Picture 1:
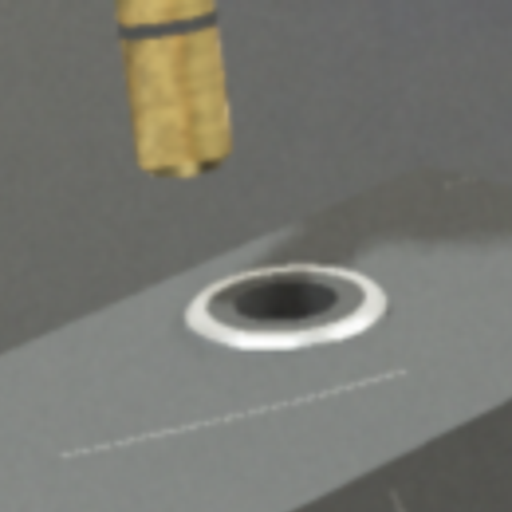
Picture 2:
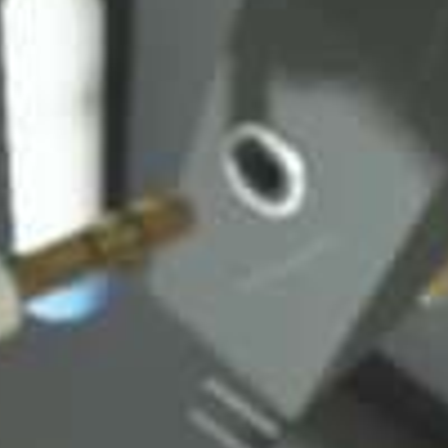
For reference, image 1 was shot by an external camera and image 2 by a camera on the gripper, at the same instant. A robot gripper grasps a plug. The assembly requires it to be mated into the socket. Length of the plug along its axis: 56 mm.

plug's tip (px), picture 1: [186, 170]
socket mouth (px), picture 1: [285, 301]
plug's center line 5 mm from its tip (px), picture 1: [176, 93]
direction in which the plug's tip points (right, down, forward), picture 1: [0.14, 0.92, 0.36]
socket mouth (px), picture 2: [261, 171]
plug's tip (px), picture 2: [185, 210]
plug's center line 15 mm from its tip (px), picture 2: [94, 248]
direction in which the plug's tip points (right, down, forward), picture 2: [0.75, -0.40, 0.52]
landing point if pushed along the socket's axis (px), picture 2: [232, 175]
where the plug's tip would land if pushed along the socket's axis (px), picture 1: [198, 311]

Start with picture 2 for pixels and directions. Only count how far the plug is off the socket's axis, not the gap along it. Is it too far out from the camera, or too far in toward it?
Too far out from the camera, 6 mm.

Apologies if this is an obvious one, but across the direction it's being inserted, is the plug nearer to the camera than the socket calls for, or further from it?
further

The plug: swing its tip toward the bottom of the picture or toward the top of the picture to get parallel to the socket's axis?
up
